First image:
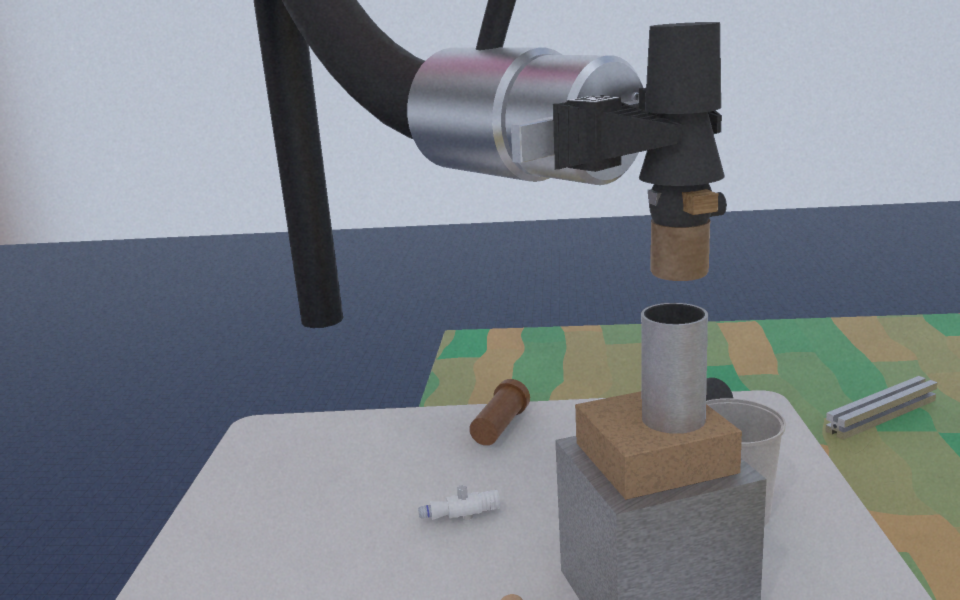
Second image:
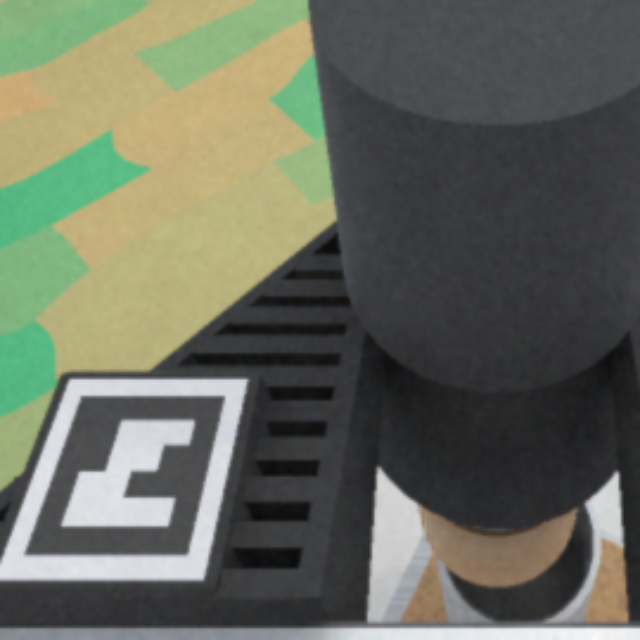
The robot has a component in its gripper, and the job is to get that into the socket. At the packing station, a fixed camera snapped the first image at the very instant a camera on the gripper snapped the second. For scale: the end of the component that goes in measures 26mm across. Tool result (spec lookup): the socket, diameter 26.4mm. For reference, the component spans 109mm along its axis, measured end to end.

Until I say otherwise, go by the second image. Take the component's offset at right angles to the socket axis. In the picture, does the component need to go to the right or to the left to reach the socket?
It needs to go to the right.
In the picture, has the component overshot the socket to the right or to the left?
It has overshot to the left.
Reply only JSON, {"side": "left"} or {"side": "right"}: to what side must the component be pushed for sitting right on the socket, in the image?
{"side": "right"}
